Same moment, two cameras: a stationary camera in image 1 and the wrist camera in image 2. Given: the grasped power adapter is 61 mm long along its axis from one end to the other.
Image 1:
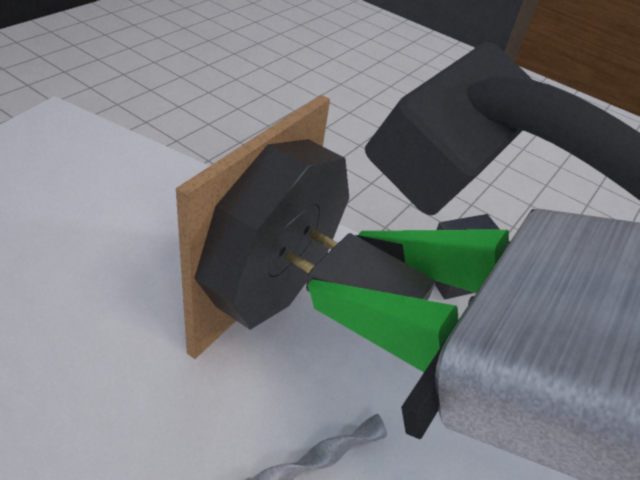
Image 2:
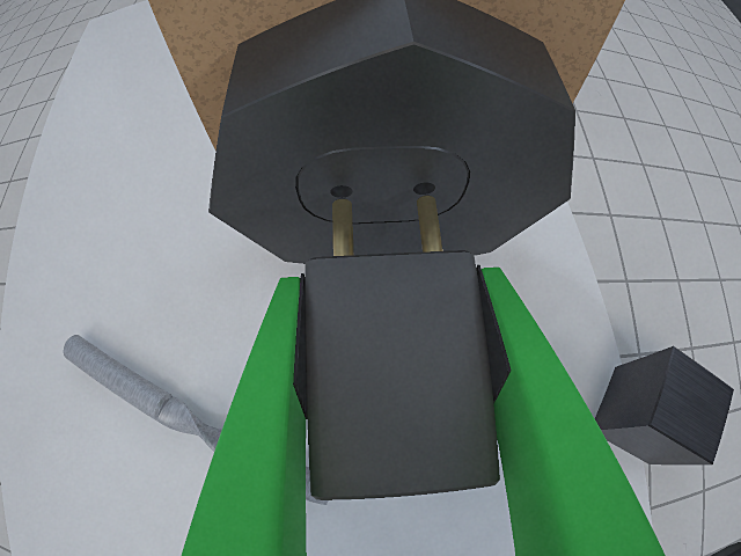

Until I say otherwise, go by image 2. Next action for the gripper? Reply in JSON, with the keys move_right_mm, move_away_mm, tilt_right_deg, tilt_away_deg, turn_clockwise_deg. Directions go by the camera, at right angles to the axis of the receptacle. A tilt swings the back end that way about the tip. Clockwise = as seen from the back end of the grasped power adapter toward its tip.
{"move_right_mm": 0.0, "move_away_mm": 0.0, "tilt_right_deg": 0, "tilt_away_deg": 0, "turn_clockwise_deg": 0}
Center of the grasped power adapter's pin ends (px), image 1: [299, 243]
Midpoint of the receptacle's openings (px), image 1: [294, 240]
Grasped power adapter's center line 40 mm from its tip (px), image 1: [373, 286]
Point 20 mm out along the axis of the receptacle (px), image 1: [330, 261]
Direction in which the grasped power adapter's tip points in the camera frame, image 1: [-0.82, -0.47, 0.33]
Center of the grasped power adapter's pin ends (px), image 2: [384, 200]
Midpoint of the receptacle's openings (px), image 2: [383, 189]
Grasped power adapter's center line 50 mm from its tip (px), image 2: [401, 432]
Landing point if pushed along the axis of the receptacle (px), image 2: [383, 190]
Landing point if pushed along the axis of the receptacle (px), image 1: [294, 240]
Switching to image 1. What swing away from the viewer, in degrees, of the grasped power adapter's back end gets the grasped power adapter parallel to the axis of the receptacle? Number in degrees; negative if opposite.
0
